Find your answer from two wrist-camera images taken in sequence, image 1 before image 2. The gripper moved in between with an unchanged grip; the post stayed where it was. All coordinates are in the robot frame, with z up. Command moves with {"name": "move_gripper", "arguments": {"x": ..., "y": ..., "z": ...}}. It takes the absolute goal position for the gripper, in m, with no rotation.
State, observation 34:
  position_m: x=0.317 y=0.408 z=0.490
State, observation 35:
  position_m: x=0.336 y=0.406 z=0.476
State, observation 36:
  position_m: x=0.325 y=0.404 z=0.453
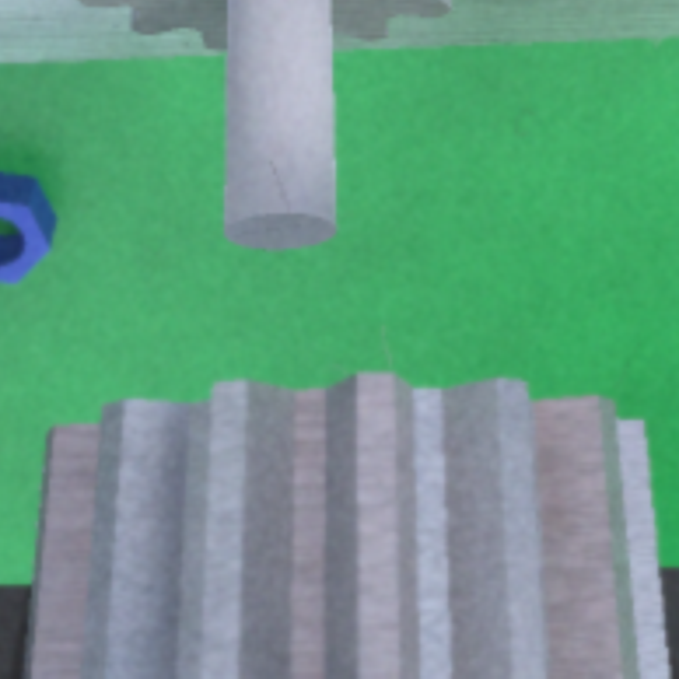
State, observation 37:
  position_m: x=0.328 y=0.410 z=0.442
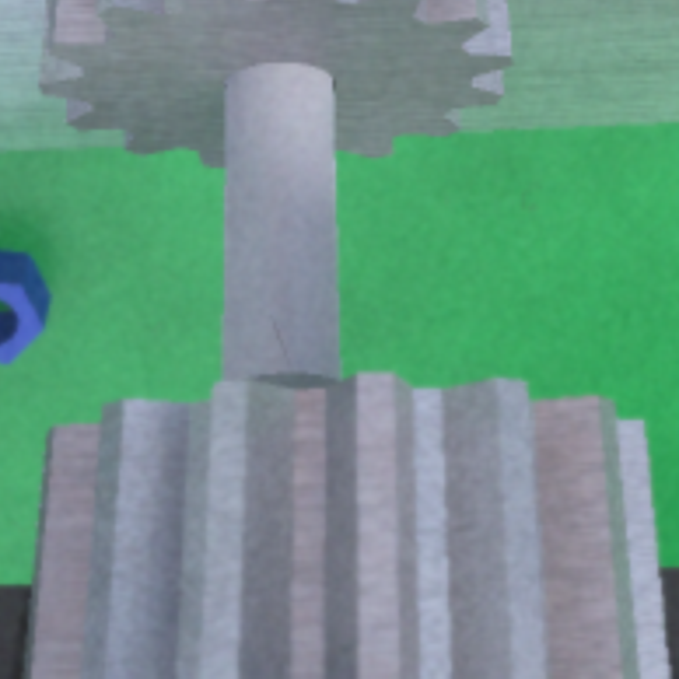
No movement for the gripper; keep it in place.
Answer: {"name": "move_gripper", "arguments": {"x": 0.328, "y": 0.410, "z": 0.442}}
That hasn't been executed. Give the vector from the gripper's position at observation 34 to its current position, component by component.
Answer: x=0.011 y=0.002 z=-0.048
